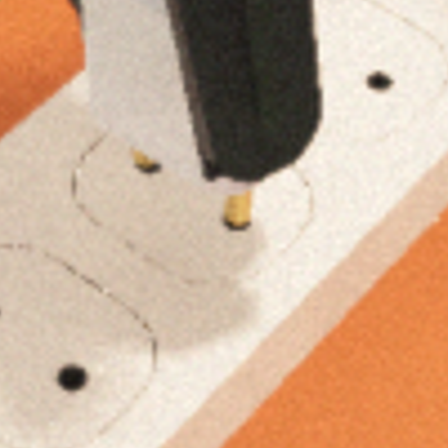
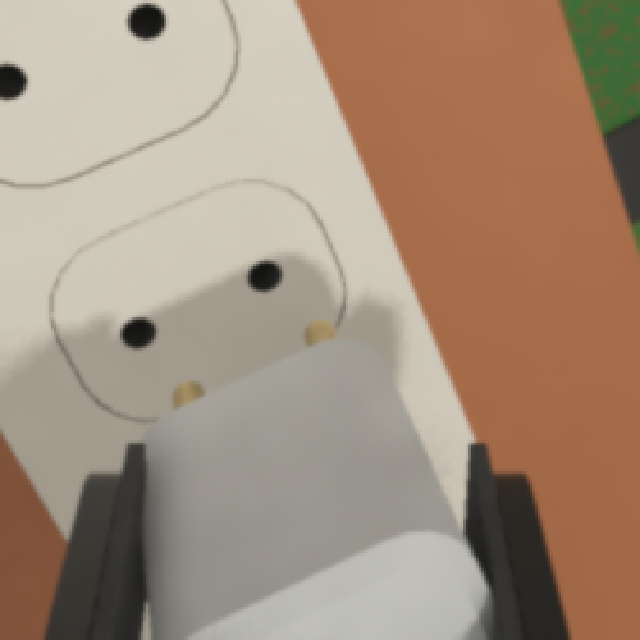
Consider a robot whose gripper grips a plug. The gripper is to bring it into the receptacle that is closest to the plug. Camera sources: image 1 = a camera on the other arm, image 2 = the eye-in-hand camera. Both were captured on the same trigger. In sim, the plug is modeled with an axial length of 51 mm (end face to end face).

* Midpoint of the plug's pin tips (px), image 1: (191, 185)
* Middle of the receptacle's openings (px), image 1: (192, 191)
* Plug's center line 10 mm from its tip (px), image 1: (192, 146)
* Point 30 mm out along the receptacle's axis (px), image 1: (194, 72)
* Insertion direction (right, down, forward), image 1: [-0.04, 0.58, 0.81]
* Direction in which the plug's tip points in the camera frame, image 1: [-0.04, 0.58, 0.81]
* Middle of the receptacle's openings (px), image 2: (201, 304)
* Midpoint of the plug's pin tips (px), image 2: (253, 362)
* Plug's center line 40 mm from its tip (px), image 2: (314, 586)
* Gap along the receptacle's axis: 10 mm
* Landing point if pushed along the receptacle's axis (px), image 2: (243, 322)
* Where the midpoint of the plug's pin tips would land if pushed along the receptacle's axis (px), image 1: (191, 222)
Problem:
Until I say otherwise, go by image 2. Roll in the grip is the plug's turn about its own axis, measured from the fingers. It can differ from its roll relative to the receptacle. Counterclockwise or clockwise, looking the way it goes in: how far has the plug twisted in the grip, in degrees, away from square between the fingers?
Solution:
counterclockwise, 22 degrees
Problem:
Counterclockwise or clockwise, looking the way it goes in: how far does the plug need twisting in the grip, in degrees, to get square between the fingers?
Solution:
clockwise, 22 degrees
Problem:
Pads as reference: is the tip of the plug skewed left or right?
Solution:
Left
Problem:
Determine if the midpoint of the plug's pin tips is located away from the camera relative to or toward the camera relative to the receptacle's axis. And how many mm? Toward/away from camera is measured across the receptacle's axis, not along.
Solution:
Away, 5 mm
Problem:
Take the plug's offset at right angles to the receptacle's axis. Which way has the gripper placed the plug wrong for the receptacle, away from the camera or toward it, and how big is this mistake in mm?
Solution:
Away from the camera, 5 mm.
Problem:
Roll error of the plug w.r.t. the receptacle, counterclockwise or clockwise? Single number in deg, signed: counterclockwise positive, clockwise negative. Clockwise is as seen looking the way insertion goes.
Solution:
+1
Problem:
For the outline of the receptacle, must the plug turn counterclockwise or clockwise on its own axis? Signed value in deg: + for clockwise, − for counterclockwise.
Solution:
+1
